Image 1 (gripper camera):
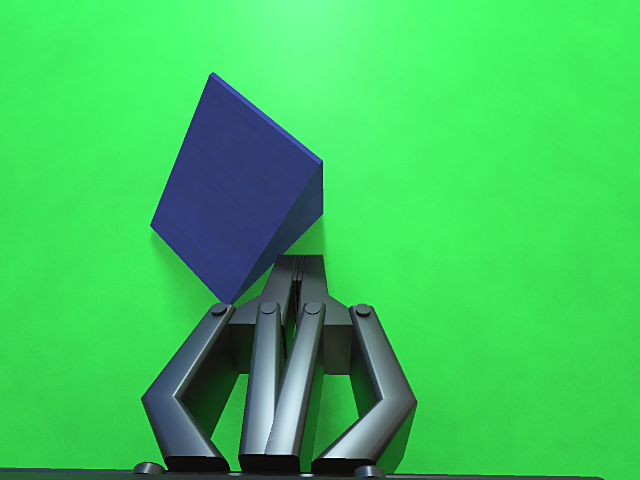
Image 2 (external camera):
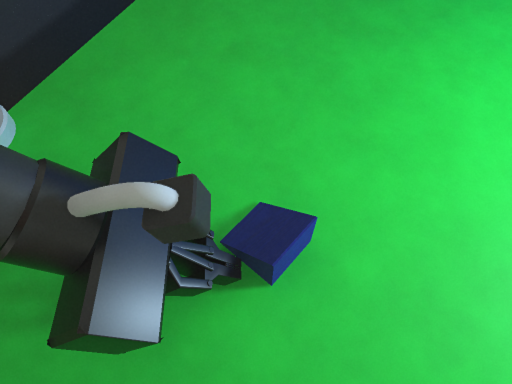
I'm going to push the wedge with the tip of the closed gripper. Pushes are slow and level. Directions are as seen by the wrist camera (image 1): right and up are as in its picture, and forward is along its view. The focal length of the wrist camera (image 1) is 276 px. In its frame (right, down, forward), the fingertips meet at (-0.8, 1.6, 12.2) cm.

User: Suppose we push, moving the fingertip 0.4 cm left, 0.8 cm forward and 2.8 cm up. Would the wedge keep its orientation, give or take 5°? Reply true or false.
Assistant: false
